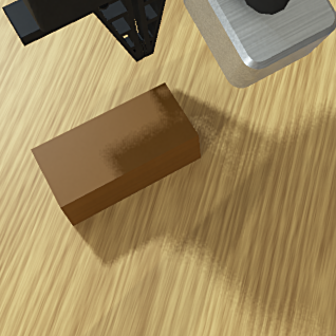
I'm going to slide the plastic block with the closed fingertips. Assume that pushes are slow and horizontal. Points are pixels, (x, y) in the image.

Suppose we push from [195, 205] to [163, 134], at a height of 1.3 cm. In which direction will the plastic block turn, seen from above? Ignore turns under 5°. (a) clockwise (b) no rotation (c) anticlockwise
c
